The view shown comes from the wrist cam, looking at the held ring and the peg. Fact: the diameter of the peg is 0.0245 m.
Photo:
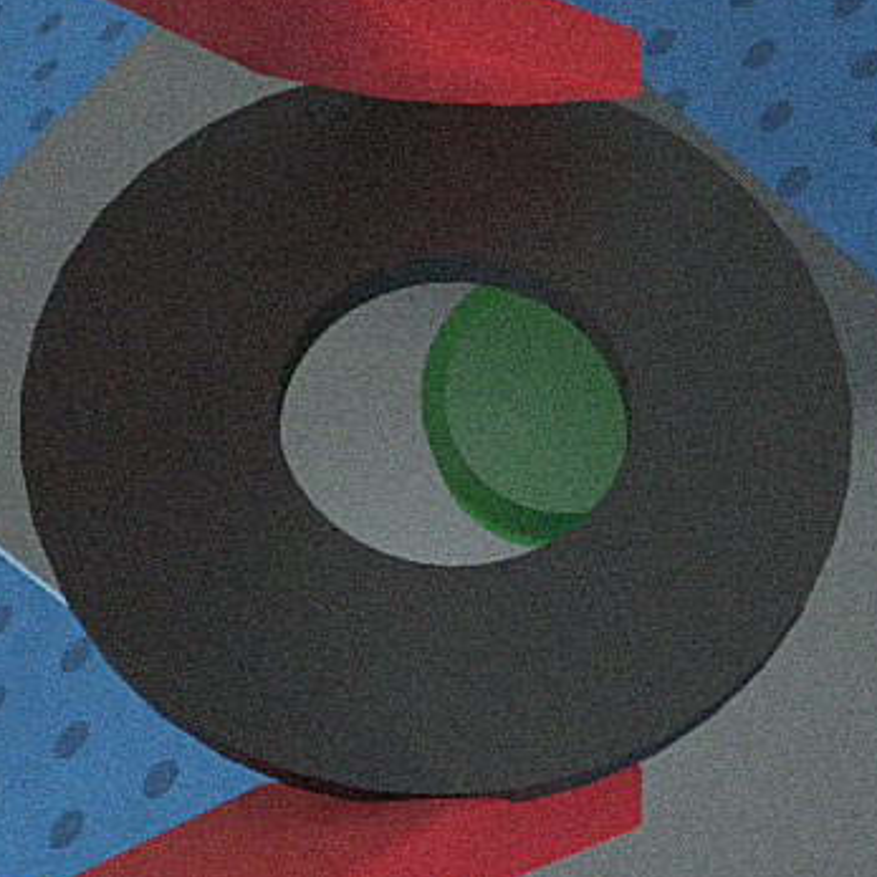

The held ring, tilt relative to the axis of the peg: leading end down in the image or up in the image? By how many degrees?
down, 19.4°
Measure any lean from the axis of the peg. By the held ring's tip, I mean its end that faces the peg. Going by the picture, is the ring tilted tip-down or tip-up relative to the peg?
tip-down
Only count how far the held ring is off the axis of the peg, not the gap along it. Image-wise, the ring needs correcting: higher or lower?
Higher
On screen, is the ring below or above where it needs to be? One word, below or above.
below
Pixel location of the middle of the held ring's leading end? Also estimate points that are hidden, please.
[457, 430]
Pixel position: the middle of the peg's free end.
[567, 395]
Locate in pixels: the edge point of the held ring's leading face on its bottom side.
[448, 810]
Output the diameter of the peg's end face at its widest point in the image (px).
243 px
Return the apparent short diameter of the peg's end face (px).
233 px
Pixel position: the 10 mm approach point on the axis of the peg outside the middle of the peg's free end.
[571, 384]
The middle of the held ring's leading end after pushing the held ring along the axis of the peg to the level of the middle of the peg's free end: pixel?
[461, 451]
